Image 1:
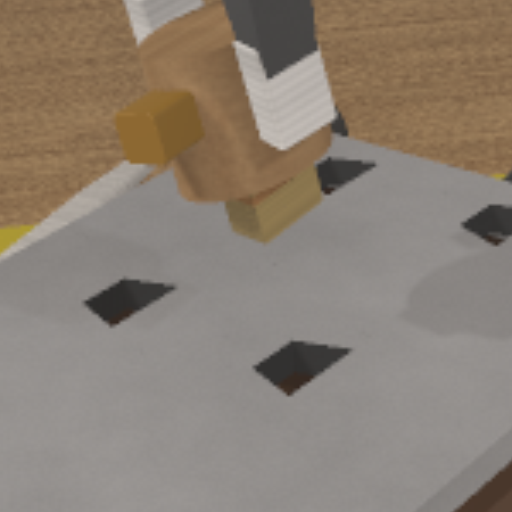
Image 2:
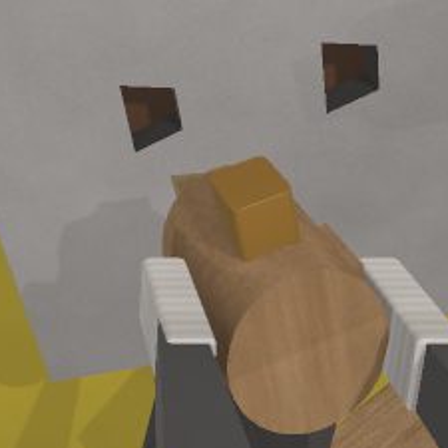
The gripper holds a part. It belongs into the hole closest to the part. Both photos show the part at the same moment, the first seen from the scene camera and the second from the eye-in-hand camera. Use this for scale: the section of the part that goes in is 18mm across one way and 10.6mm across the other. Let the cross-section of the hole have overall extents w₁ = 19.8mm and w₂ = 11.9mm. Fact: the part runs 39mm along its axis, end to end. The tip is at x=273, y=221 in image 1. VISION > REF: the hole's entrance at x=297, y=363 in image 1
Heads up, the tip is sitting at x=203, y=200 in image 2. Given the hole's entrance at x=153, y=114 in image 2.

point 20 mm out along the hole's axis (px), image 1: x=291, y=269
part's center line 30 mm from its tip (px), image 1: x=230, y=71
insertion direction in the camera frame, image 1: [0.05, 0.91, 0.41]
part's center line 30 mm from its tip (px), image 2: x=279, y=311
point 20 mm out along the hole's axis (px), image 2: x=169, y=173
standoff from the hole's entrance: 28 mm
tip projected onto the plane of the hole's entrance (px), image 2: x=176, y=115
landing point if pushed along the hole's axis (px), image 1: x=281, y=351
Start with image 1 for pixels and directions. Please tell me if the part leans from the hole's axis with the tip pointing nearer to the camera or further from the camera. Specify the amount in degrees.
nearer, 4°
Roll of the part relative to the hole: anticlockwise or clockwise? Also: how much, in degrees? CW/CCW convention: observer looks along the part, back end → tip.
anticlockwise, 2°
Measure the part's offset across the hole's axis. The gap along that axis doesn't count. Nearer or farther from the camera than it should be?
farther
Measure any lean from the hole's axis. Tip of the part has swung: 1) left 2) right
2
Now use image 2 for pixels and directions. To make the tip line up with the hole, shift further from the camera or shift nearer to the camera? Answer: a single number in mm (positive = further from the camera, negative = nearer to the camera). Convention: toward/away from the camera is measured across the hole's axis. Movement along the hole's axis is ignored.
-2
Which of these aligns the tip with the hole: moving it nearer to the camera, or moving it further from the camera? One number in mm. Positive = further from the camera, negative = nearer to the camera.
-2
